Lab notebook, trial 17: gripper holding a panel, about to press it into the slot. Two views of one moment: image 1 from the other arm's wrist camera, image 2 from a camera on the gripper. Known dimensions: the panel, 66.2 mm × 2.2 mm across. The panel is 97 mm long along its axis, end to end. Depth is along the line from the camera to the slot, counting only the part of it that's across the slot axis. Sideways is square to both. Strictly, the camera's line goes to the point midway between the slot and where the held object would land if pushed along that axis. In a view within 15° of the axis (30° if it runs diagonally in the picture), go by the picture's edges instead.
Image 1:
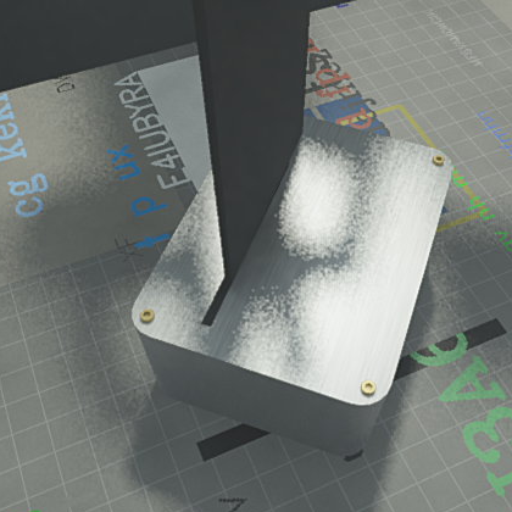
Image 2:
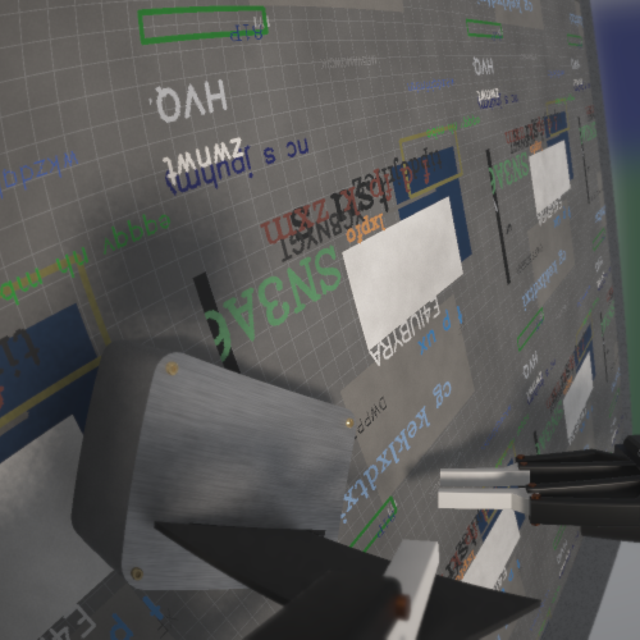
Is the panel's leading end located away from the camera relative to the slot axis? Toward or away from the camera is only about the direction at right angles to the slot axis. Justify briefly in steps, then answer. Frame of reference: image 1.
Image 1: leading end at (267, 201), slot at (249, 236)
Image 2: leading end at (235, 530), slot at (264, 532)
Let g be the gap along the axis, d the offset away from image 1's camera, and s the offset to the right in image 1
s ≈ 5.8 mm
In image 1 it looks 10.6 mm out along the axis: 0.63 g + 0.78 d - 0.02 s = 10.6
In image 2 it looks -9.2 mm out along the axis: 0.7 g - 0.56 d - 0.45 s = -9.2
Solving: g = 1.0 mm, d = 13.0 mm
Answer: yes

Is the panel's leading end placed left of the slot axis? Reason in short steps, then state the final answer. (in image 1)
Leading end at (267, 201), slot at (249, 236)
Gap along the axis ≈ 0.9 mm
Pushed straight in, it lands at (267, 203)
Its miss has a component of 18.6 px right
Scale that way ≈ 3.22 px/mm
Offset = 18.6 / 3.22 = 5.8 mm
Answer: no

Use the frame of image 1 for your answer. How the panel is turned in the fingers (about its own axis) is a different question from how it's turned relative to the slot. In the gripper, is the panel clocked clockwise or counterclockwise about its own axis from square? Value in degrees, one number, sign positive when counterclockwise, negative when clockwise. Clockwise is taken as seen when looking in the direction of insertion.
-22
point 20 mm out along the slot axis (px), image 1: (247, 189)
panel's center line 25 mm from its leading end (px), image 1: (266, 139)
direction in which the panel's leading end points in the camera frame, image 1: [-0.01, 0.50, 0.87]
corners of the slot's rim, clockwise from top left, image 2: (189, 522), (325, 529), (324, 536), (187, 531)
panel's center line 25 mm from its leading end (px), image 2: (284, 553)
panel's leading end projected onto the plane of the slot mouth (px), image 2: (234, 529)

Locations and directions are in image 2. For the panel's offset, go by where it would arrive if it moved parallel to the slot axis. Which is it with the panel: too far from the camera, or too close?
Too close to the camera, 13.7 mm.

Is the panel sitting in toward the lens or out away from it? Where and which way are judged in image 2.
in
